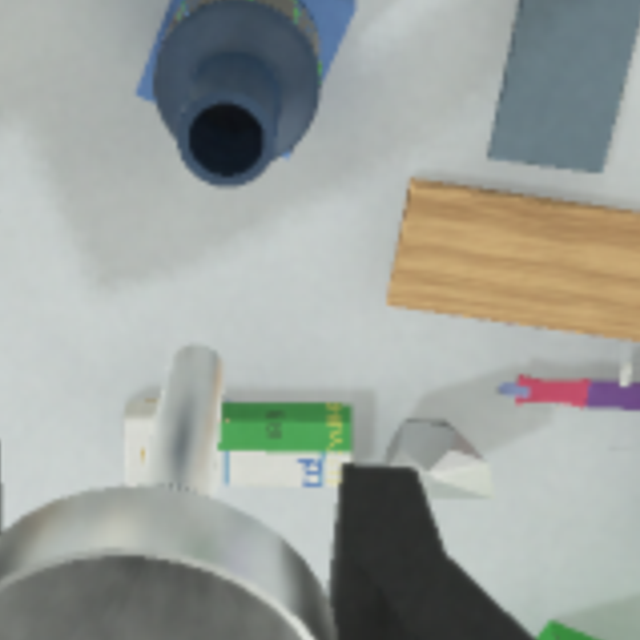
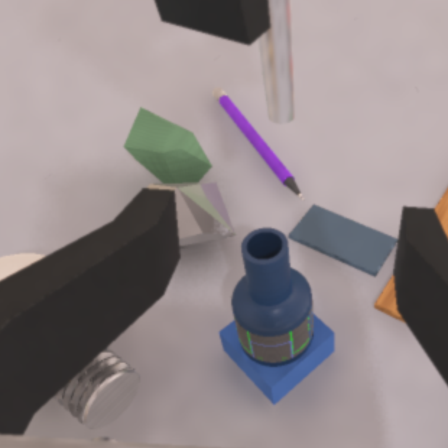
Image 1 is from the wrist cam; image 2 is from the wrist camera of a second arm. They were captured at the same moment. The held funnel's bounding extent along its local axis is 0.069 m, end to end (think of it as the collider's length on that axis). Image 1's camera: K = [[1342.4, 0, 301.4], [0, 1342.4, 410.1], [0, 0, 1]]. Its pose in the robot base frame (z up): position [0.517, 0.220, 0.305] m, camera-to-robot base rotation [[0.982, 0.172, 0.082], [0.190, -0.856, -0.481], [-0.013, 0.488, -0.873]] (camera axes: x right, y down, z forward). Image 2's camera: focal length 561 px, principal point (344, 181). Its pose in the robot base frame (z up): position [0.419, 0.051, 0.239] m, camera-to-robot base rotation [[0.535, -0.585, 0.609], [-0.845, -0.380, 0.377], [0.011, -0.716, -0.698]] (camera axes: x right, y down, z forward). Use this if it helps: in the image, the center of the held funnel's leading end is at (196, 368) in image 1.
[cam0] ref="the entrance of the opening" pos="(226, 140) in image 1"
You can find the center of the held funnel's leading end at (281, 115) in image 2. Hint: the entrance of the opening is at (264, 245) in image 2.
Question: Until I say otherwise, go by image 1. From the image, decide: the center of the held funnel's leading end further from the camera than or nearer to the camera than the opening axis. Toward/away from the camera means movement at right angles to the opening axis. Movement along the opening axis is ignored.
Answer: further
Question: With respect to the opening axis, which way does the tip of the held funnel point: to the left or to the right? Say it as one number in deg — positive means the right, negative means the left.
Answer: 0
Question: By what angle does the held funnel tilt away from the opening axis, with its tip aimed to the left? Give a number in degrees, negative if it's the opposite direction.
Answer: 0
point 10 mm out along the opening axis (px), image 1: (222, 158)
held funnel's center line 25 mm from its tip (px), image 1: (180, 463)
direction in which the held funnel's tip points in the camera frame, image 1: [0.01, -0.49, 0.87]
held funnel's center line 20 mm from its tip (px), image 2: (276, 54)
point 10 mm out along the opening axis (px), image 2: (262, 227)
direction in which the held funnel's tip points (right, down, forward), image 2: [-0.01, 0.72, 0.70]
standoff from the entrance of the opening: 64 mm
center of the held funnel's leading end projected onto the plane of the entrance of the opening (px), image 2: (293, 255)
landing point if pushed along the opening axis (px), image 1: (225, 204)
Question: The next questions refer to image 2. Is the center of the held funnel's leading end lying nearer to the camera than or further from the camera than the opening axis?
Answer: nearer
